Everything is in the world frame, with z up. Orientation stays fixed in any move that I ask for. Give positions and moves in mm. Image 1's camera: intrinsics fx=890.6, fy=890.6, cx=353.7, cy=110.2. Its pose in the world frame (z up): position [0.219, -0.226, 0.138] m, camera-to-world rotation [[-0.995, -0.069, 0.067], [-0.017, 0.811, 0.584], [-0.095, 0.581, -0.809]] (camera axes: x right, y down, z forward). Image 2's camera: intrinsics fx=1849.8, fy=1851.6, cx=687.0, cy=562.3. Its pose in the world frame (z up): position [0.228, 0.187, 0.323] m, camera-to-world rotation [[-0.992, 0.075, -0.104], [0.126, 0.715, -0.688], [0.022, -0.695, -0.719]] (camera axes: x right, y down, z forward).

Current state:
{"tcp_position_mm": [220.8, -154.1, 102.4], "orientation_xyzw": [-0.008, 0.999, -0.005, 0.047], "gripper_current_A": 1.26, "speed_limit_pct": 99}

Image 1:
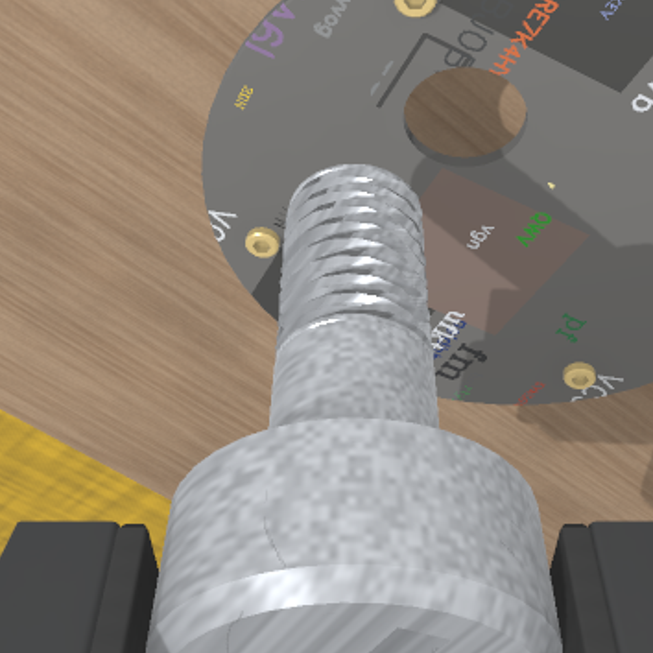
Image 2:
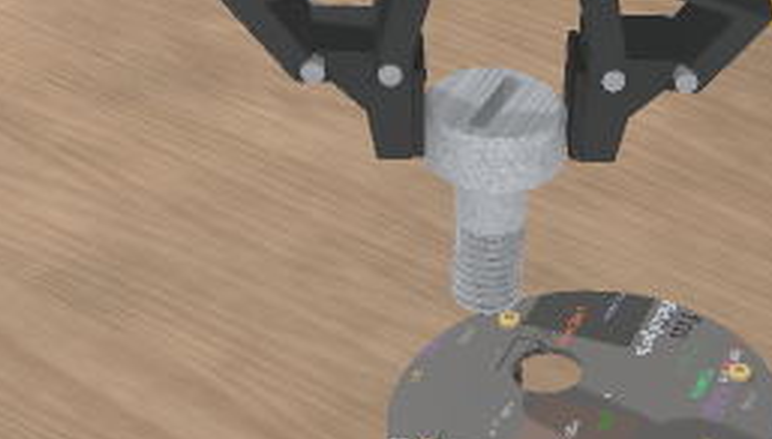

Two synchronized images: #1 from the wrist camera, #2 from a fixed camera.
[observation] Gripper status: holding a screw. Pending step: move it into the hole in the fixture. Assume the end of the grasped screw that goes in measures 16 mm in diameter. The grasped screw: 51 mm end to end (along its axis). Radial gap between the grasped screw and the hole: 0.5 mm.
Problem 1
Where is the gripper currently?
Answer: [220.8, -154.1, 102.4]
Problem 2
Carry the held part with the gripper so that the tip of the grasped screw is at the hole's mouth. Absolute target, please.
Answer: [207.6, -152.5, 80.1]
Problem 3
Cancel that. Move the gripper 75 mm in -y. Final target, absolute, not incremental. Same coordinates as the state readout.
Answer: [220.8, -229.1, 102.4]
